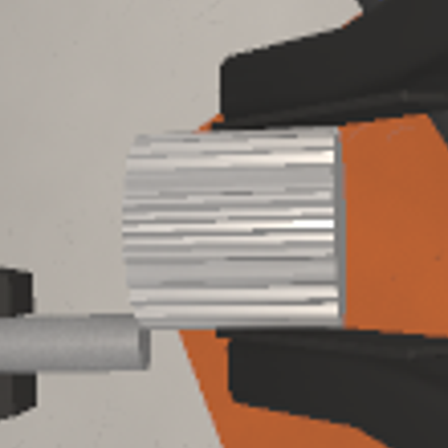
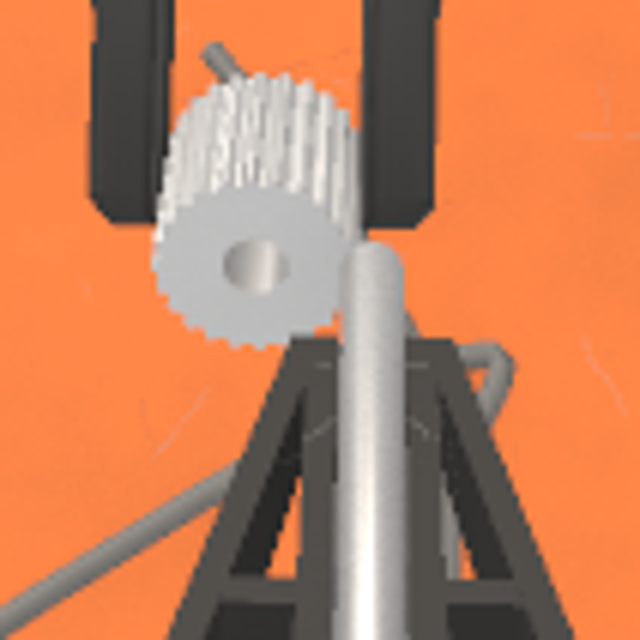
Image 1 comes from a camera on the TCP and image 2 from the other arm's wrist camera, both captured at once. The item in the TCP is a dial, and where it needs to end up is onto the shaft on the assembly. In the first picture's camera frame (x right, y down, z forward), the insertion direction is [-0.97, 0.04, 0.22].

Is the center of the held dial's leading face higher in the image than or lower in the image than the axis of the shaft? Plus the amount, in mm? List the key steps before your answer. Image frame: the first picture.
Leading end at [144, 231], shaft at [145, 342]
Gap along the axis ≈ 0.3 mm
Pushed straight on, it lands at [141, 231]
Its miss has a component of 110.3 px toward the top of the picture
Scale that way ≈ 11.3 px/mm
Offset = 110.3 / 11.3 = 9.8 mm
So: 9.8 mm higher
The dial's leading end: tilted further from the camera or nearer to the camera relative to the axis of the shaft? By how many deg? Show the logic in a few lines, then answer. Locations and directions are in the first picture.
If it were straight, the dial would be seen about 77° from end-on
It's seen about 77° from end-on
Its rear end leans 77 - 77 = 0°
So: 0°
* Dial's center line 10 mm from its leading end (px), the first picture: [256, 228]
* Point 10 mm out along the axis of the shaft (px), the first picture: [257, 340]
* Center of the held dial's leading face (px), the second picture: [254, 266]
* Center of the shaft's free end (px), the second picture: [372, 267]
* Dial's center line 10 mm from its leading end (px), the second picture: [261, 199]
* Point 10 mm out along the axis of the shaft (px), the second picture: [372, 200]
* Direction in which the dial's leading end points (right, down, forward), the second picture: [-0.04, 0.48, -0.88]
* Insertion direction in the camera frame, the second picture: [-0.03, 0.48, -0.88]
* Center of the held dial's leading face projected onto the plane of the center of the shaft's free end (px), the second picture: [254, 268]
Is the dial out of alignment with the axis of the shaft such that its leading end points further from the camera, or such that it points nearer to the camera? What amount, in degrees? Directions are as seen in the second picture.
0°
